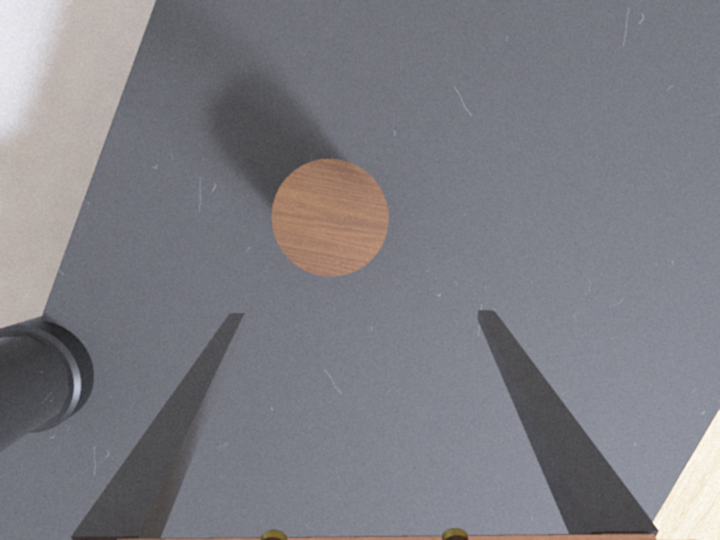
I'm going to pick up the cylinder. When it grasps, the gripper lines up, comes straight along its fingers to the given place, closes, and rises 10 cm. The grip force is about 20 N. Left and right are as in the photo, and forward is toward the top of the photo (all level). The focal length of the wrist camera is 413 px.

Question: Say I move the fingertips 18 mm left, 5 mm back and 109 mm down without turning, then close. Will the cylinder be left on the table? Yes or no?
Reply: Yes

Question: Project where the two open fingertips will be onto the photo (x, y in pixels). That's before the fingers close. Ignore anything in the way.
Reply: [264, 285] and [405, 284]
